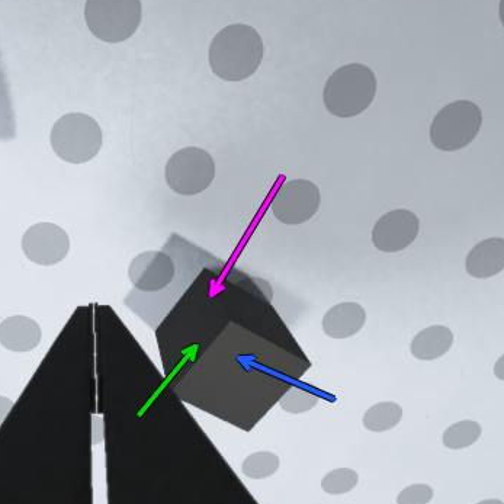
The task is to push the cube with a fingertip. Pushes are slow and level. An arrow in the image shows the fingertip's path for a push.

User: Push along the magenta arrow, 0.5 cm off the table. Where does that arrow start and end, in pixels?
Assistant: From (282, 177) to (211, 294)

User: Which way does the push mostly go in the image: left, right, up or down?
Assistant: down

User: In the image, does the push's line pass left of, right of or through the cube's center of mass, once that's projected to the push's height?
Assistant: Left of it

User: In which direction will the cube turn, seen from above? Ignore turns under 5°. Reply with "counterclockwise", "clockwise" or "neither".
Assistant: counterclockwise
